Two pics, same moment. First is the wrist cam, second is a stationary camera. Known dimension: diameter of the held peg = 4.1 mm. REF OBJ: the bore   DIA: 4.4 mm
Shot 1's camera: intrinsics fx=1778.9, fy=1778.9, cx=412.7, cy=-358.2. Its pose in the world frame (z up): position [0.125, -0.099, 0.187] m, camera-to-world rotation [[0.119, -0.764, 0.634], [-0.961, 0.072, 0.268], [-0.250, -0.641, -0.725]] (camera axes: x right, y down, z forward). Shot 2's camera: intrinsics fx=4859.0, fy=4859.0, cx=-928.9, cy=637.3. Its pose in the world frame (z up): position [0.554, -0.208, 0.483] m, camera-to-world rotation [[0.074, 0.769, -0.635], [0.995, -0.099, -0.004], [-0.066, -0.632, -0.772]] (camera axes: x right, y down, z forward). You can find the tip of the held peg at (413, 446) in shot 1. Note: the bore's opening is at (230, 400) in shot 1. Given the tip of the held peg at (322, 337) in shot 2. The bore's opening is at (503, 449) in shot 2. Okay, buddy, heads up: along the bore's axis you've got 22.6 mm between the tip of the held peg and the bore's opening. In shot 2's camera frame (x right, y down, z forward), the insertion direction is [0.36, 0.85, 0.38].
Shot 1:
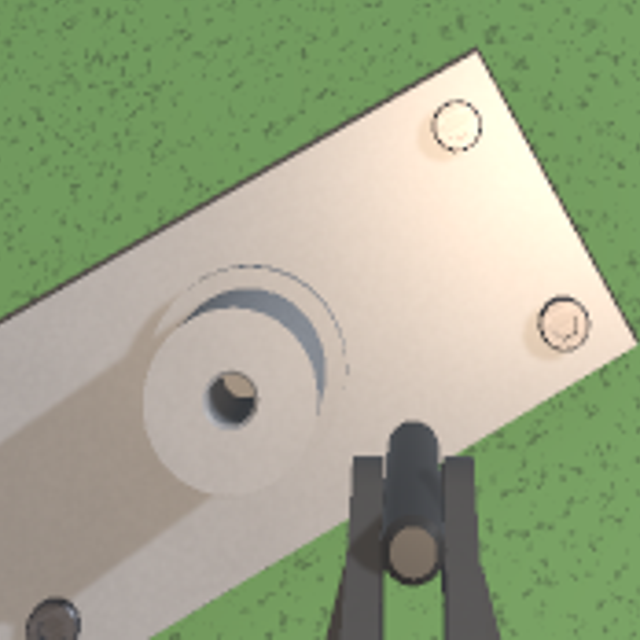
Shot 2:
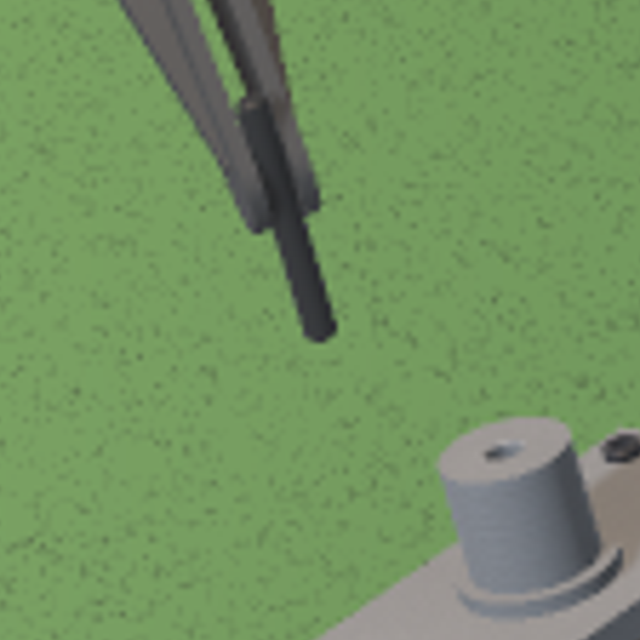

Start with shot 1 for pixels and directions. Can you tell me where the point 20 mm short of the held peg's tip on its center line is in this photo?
(413, 506)
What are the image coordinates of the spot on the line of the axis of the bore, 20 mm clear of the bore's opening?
(205, 444)
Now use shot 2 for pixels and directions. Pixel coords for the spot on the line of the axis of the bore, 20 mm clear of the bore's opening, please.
(462, 306)
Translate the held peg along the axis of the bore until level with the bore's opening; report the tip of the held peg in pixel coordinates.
(371, 498)
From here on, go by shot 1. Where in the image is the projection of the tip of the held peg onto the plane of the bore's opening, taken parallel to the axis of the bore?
(413, 397)
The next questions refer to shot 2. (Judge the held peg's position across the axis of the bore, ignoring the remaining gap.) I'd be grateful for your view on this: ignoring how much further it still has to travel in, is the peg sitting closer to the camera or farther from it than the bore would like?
closer
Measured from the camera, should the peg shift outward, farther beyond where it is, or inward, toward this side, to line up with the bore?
Outward
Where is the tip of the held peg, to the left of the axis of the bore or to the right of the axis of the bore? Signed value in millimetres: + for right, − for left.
-16.5
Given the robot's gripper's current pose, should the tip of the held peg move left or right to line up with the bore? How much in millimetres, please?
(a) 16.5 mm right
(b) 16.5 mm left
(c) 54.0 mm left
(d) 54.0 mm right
a
